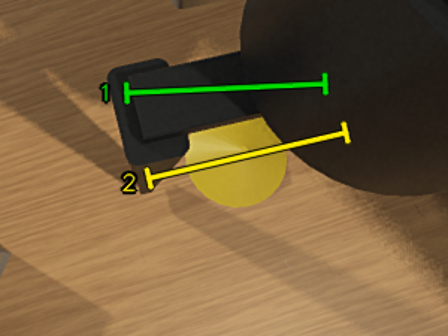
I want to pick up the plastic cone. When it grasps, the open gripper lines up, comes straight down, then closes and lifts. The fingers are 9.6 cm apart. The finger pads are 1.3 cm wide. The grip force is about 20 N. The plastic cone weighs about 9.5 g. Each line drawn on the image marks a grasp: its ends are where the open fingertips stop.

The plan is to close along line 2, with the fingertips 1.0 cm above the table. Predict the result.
It slips out of the fingers as they lift.
